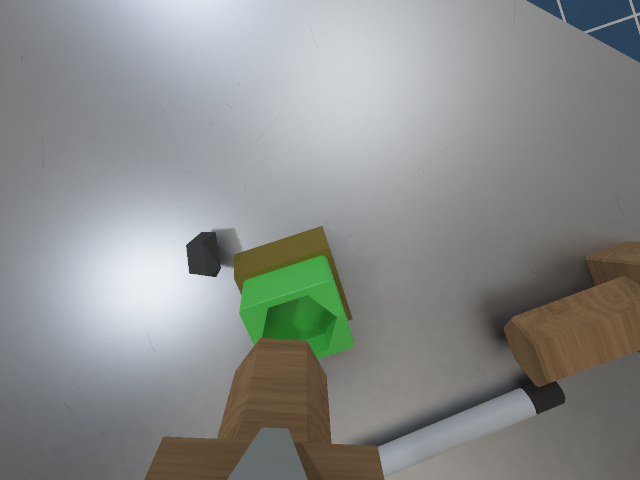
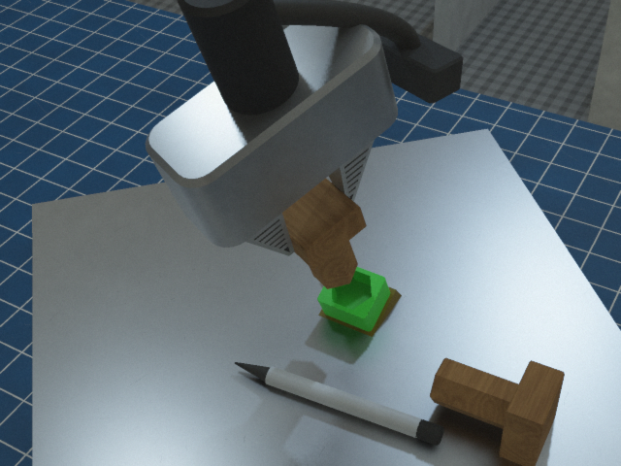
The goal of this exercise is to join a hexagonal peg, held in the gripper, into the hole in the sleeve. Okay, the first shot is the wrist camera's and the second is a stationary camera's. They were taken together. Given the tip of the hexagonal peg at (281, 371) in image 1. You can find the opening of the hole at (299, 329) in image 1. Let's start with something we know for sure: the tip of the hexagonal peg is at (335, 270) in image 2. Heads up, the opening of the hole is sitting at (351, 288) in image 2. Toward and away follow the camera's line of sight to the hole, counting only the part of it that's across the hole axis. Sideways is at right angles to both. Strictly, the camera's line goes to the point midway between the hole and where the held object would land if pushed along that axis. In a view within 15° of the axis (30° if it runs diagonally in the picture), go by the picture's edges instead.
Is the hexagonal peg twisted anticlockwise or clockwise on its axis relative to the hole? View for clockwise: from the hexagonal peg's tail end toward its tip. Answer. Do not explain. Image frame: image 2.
clockwise
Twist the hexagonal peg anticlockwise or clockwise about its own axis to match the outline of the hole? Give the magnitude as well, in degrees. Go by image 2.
anticlockwise, 22 deg
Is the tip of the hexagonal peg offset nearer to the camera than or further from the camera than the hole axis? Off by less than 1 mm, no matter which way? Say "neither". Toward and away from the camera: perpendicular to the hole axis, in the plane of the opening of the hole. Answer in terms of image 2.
further
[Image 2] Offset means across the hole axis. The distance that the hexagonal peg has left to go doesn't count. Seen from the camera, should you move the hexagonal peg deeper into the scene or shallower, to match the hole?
Shallower
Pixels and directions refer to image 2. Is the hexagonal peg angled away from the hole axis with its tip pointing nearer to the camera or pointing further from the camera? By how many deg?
nearer, 6 deg
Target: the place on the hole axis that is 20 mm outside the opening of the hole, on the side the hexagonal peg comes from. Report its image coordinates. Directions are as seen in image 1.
(302, 362)
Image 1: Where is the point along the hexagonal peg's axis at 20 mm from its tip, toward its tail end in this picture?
(277, 413)
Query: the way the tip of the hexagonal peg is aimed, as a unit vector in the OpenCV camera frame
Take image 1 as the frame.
[-0.03, -0.33, 0.94]
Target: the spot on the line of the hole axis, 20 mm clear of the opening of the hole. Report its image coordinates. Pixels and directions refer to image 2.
(345, 276)
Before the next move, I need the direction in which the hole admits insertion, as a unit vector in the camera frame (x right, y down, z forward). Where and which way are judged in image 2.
[0.22, 0.48, 0.85]
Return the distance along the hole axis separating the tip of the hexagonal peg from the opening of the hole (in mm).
21.7 mm
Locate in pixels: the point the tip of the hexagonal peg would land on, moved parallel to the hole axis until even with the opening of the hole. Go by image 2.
(342, 284)
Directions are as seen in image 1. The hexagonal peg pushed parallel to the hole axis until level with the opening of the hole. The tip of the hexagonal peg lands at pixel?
(280, 334)
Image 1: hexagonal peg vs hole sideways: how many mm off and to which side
7.6 mm, left
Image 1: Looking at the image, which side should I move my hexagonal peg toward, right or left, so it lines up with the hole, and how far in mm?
Right, 7.6 mm
